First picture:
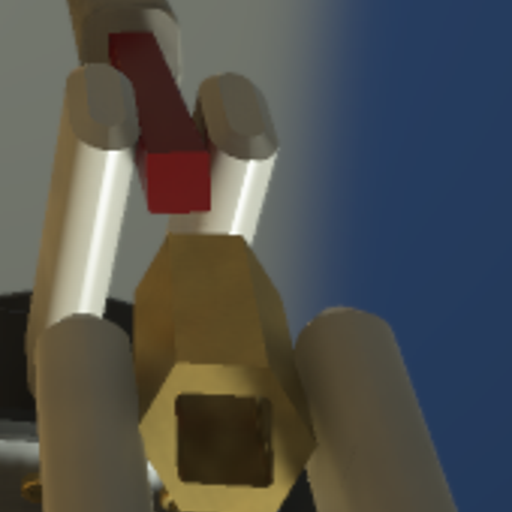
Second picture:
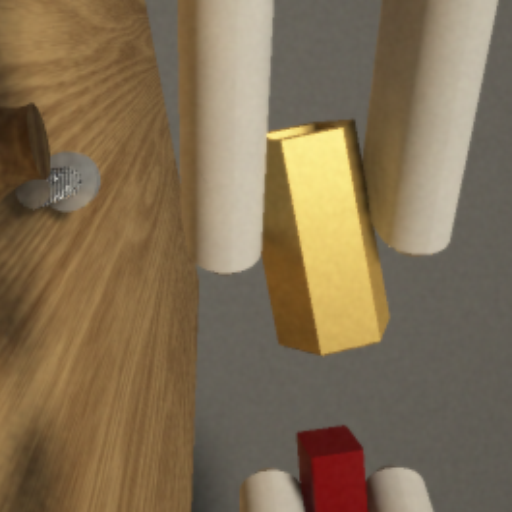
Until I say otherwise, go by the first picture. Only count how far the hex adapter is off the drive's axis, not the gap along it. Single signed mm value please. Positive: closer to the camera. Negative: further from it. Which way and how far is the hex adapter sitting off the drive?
-4
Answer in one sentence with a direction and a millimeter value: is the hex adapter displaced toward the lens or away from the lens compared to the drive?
It is displaced 4 mm away from the lens.
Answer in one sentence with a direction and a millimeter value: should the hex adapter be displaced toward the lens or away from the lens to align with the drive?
It should be displaced 4 mm toward the lens.
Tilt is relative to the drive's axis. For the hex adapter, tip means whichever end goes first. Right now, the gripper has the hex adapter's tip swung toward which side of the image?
Right
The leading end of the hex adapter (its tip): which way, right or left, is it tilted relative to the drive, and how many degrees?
Right, 6°
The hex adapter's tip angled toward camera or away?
away
